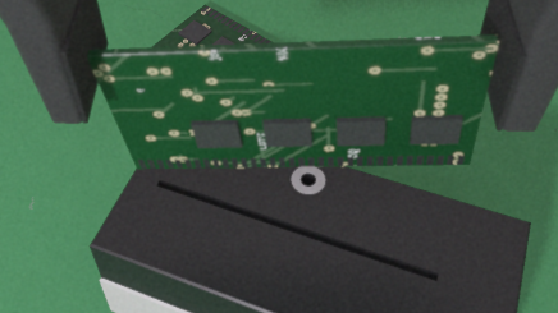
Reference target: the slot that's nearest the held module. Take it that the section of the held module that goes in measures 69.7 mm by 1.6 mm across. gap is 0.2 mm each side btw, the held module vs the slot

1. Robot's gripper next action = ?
Tilt the held module's rear end 4° right and 5° to the far side, pivoting on its lower end. Turn it 19° clockwise, as seen from its rear end. Move the held module 1.9 mm left and 0.6 mm to the far side. Then slide it straight in.
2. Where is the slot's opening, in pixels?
(289,227)
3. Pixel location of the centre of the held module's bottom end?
(298,164)
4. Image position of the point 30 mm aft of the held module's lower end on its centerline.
(288,79)
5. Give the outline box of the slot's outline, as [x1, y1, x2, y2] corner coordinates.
[159, 180, 434, 279]
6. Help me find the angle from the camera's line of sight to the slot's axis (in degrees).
30°
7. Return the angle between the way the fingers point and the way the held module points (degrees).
6°
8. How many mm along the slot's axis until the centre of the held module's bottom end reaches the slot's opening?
26.5 mm
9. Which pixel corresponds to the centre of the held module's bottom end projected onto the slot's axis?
(289,161)
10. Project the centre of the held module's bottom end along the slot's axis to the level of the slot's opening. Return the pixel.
(297,229)
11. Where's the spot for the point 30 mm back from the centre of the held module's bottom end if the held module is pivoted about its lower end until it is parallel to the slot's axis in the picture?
(299,67)
